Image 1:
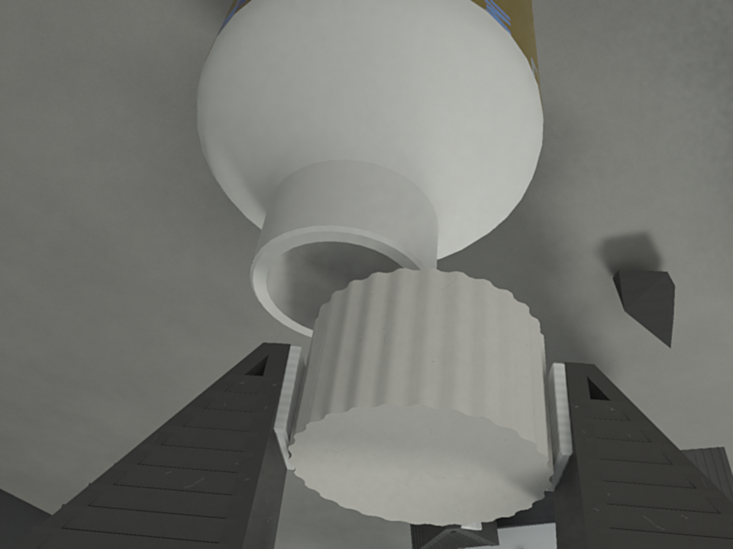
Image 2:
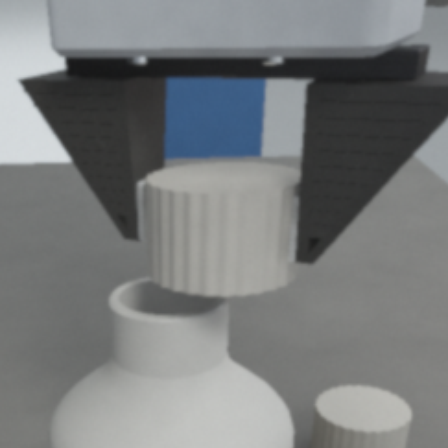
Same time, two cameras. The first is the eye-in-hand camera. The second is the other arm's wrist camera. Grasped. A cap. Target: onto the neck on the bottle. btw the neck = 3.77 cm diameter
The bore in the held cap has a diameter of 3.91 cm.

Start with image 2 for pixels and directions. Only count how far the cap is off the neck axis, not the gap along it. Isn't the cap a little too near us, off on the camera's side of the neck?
Yes

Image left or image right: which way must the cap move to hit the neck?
Image left

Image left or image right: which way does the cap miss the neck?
Image right
